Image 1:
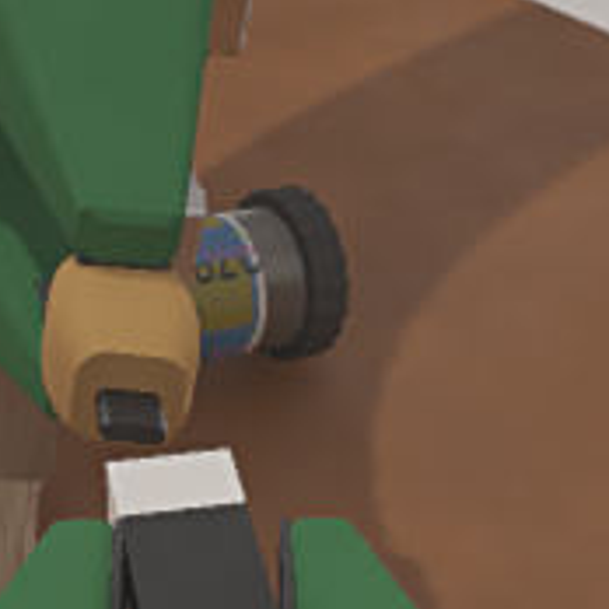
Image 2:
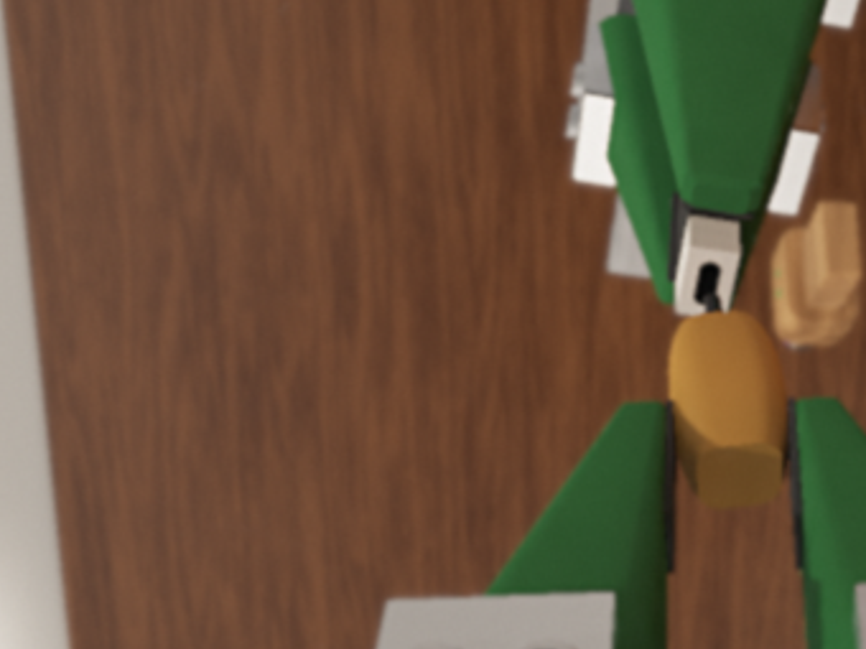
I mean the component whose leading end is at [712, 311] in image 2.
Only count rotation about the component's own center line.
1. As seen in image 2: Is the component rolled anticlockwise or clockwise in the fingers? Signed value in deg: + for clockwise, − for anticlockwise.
0
